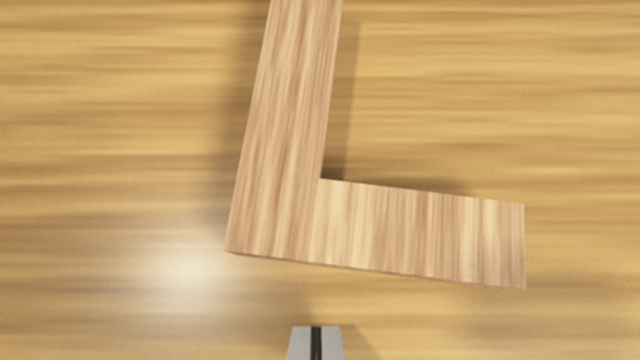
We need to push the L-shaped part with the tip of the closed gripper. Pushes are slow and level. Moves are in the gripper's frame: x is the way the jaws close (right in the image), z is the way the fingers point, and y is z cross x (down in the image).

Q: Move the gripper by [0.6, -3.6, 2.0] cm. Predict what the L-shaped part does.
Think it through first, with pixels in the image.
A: The push goes from [316, 350] to [331, 228].
In the image, it goes mostly up.
The center of mass is at [336, 164].
The push's line passes through the center of mass.
Pushing up, through the center of mass, slides it with almost no turn.
Answer: It slides along with almost no turn.

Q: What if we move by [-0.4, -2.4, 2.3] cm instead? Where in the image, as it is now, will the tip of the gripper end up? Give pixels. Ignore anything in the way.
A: [306, 255]
